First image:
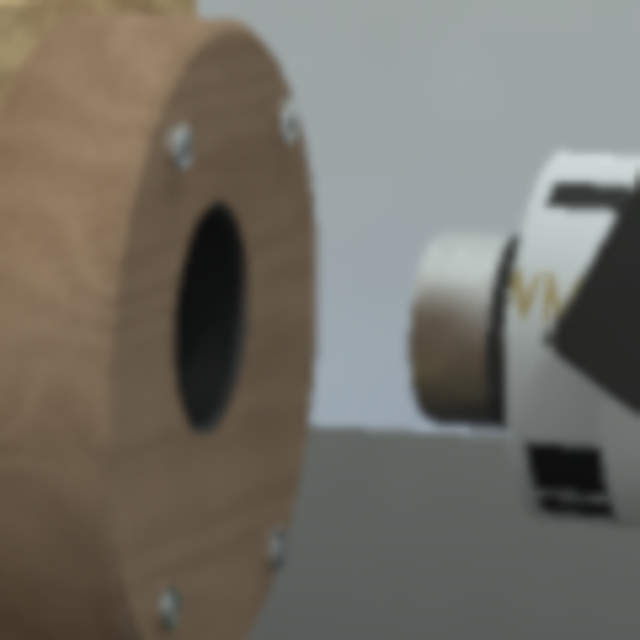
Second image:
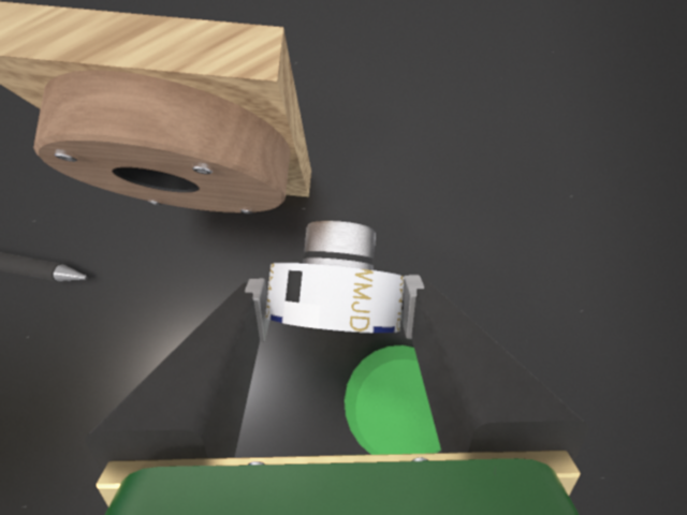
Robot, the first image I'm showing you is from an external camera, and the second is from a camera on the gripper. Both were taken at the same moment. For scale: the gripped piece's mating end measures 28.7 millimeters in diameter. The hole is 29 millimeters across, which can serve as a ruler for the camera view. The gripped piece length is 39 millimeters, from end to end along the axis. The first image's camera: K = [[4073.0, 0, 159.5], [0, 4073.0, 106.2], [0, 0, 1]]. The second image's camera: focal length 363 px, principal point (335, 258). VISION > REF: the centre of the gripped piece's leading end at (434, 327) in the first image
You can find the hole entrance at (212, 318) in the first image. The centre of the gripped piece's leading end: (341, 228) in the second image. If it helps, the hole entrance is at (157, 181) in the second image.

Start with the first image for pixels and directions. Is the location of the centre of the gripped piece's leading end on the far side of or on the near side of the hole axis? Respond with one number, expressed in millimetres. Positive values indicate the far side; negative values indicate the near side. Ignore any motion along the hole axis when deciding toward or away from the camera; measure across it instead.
74

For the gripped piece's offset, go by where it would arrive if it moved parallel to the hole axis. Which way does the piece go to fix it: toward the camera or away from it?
Toward the camera, 74 mm.

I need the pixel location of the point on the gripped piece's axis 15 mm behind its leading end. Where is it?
(533, 334)

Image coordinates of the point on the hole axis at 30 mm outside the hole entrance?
(432, 334)

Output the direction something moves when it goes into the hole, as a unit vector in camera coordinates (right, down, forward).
[-0.94, -0.05, 0.33]

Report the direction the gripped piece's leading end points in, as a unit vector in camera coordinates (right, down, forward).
[-0.94, -0.05, 0.33]

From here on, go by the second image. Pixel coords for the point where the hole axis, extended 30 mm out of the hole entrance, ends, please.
(146, 256)

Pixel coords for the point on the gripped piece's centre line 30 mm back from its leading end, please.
(334, 300)

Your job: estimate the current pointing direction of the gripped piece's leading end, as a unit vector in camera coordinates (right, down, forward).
[0.10, -0.99, 0.10]

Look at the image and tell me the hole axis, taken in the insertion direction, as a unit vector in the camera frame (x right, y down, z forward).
[0.10, -0.99, 0.10]

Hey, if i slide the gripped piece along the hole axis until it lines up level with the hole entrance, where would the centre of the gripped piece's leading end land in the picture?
(343, 204)

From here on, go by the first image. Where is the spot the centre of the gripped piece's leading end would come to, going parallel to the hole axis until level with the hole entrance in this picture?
(368, 322)
